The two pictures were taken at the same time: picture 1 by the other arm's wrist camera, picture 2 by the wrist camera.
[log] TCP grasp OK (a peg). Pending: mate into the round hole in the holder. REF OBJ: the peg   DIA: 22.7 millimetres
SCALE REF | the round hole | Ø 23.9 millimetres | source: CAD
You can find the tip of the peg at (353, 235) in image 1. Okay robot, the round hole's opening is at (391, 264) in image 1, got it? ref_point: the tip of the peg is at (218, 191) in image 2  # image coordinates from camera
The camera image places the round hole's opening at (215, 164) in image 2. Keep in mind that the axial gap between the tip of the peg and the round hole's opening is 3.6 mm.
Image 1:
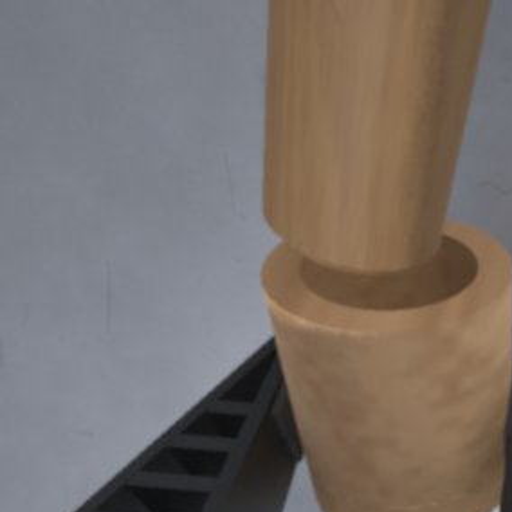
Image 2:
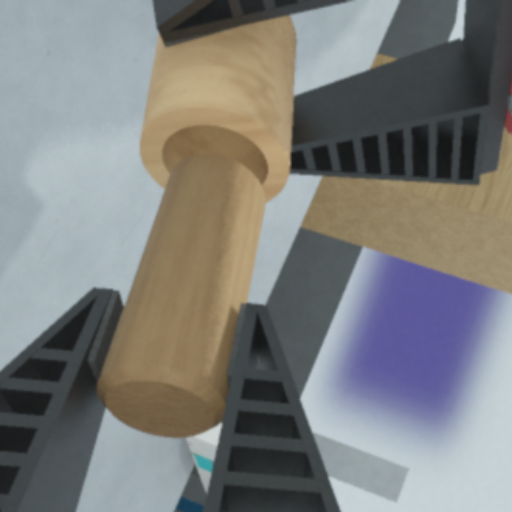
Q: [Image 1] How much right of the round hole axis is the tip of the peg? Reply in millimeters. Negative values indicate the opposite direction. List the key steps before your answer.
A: Tip at (353, 235), round hole at (391, 264)
Gap along the axis ≈ 3.6 mm
Pushed straight in, it lands at (357, 259)
Its miss has a component of 33.2 px left
Scale that way ≈ 7.48 px/mm
Offset = 33.2 / 7.48 = 4.4 mm
=> -4.4
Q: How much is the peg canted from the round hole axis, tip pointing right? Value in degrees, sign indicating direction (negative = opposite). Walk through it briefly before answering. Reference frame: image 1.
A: Tip at (353, 235)
20 mm back along its center line: (372, 82)
If it were straight, that would be at (329, 72)
The difference has a component of 41.7 px right
At about 8.95 px/mm, that's 41.7 / 8.95 = 4.7 mm
Its back end leans asin(4.7 / 20) = 14° that way, so its tip points left
=> -14
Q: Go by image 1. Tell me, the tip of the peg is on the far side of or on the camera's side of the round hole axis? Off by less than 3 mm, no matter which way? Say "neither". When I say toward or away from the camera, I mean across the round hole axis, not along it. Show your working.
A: Image 1: tip at (353, 235), round hole at (391, 264)
Image 2: tip at (218, 191), round hole at (215, 164)
Let g be the gap along the axis, d the offset away from image 1's camera, and s the offset to the right in image 1
s ≈ -4.4 mm
In image 1 it looks 4.1 mm out along the axis: 0.88 g + 0.47 d + 0.01 s = 4.1
In image 2 it looks 1.3 mm across the axis (right is positive): -0.75 d - 0.66 s = 1.3
Solving: g = 3.6 mm, d = 2.1 mm
=> neither
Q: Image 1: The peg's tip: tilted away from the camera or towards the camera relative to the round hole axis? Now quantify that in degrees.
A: Away, 4 deg
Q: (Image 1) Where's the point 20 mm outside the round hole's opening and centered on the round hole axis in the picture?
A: (374, 111)
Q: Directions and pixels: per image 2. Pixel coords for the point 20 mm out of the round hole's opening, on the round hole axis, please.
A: (207, 238)
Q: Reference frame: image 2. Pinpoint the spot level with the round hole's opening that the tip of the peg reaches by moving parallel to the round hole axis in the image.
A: (219, 179)
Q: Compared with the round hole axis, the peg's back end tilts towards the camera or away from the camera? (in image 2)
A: Towards
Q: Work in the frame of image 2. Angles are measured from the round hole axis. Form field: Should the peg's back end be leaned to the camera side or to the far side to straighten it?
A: The back end should be leaned 13° to the far side.
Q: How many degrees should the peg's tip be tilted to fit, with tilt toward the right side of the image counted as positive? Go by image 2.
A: -6°
